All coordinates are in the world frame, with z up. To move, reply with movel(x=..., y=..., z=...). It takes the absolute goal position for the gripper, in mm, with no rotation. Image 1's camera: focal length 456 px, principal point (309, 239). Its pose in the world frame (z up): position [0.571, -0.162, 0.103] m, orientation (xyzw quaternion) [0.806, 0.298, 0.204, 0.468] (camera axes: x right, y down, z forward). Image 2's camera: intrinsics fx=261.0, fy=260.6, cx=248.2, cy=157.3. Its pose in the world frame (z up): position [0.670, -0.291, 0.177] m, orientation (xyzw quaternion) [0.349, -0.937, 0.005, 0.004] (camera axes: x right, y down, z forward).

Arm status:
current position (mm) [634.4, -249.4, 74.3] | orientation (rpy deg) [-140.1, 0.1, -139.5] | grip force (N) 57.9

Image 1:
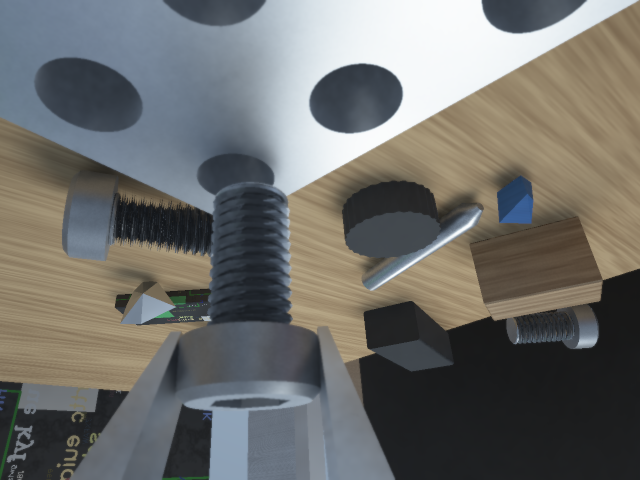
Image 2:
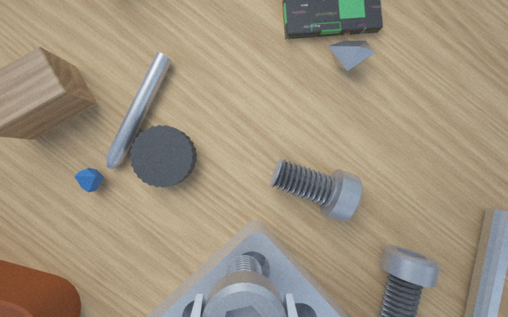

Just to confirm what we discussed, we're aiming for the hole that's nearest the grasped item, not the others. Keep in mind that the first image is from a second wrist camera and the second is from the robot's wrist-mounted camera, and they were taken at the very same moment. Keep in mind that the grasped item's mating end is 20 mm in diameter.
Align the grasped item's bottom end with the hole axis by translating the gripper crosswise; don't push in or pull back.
movel(x=630.5, y=-251.3, z=74.3)
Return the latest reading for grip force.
57.9 N
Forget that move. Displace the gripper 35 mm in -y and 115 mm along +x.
movel(x=749.4, y=-284.4, z=74.3)
